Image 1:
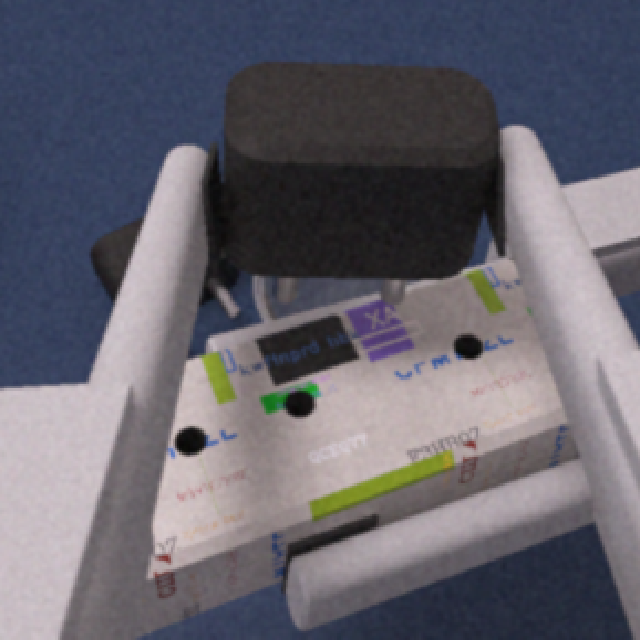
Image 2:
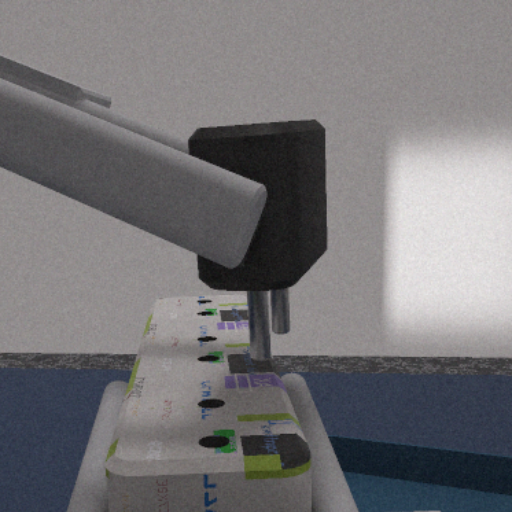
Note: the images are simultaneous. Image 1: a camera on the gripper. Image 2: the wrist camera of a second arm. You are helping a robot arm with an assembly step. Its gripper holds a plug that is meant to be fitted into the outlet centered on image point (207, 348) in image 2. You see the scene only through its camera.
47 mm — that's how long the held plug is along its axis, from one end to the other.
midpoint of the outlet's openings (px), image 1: (246, 422)
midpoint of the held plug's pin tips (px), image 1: (338, 295)
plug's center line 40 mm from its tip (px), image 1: (359, 137)
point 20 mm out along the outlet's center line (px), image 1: (242, 351)
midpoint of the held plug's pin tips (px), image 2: (271, 344)
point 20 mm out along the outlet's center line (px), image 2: (204, 271)
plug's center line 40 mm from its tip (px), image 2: (262, 160)
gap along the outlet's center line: 6.3 mm
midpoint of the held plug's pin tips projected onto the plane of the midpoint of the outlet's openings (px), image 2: (272, 371)
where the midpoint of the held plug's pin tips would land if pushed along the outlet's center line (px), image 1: (337, 317)

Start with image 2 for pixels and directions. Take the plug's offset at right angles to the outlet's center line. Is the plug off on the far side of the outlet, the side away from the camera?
No

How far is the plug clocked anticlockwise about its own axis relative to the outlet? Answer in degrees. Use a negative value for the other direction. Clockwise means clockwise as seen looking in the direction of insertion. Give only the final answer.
-20

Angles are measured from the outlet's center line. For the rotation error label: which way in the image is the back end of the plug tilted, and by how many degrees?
Left, 2°

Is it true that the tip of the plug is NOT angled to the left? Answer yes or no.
yes

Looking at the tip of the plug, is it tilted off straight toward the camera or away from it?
Away

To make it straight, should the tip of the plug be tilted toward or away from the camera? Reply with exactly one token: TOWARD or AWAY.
TOWARD

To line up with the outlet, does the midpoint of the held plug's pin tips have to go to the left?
yes
